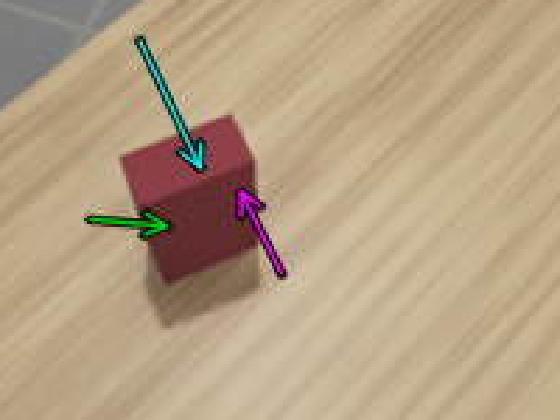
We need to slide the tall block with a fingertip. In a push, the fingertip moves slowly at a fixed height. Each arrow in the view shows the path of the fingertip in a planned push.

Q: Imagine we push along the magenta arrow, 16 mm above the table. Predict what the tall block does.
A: It slides, and turns counterclockwise by about 50° (seen from above).
